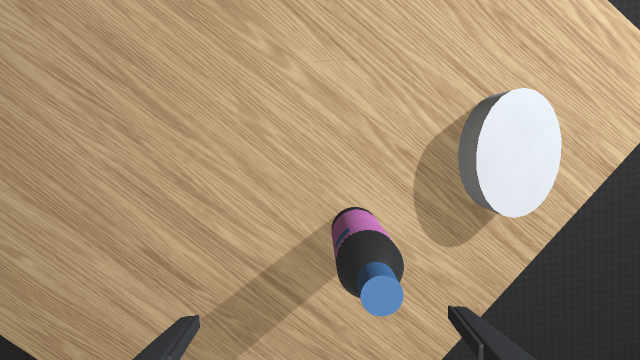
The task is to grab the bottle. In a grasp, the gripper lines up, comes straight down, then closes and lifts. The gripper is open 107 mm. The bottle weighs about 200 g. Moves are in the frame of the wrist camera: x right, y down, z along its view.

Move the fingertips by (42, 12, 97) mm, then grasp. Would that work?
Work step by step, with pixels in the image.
Open fingertips: (306, 278) and (452, 273)
Their height above the table: 127 mm
Way in: clear.
The fingers overlap it by 27 mm from their tips.
Width at the pads: 30 mm
Once gripped, the pads press on it about 15° from head-on.
Weight: about 200 g
Center of mass: (362, 249), 2 mm horizontally from the middle of where it's gripped
The pads can hold that.
Answer: Yes.
